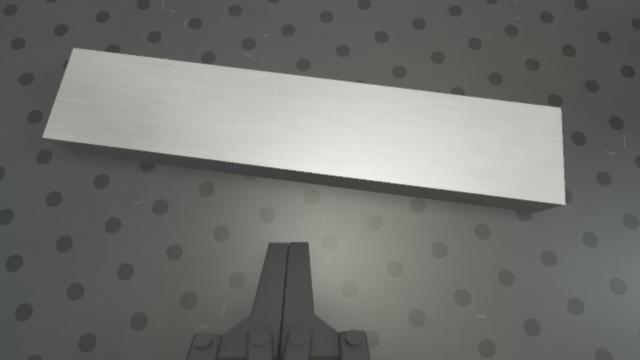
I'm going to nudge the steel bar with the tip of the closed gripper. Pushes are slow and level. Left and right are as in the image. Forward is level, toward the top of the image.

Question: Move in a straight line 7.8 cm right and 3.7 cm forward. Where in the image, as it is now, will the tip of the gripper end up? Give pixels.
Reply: (478, 165)

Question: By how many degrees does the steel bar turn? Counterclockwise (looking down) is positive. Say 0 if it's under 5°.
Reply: 9

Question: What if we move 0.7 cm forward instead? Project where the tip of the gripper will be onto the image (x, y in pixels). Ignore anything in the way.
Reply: (289, 237)
